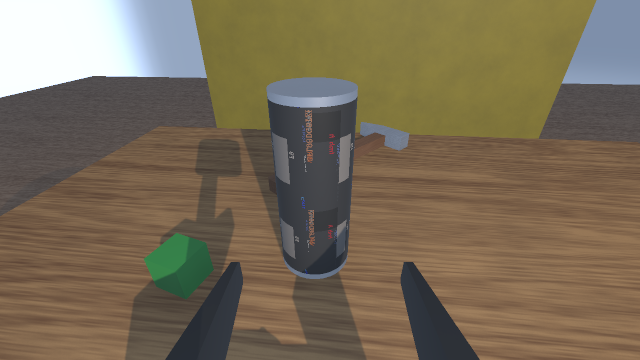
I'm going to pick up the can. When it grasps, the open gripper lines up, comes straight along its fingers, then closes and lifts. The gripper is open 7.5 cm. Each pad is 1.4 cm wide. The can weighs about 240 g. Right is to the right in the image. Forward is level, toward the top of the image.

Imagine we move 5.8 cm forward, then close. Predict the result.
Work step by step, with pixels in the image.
Open fingertips: [262, 200] and [378, 199]
Their height above the table: 6.7 cm
Way in: clear.
The fingers overlap it by 0.7 cm from their tips.
They meet a corner or a slope.
That's too steep for friction to hold.
Answer: It slips out as the fingers close.

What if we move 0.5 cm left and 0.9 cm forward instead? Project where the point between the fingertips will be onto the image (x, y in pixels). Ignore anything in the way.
[312, 256]

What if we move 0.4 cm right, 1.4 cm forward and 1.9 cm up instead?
[330, 219]

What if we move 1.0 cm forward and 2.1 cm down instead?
[321, 283]

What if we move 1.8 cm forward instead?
[321, 243]

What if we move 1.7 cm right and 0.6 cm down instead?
[356, 279]

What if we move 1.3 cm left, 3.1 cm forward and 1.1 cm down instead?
[299, 241]

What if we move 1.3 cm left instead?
[293, 270]
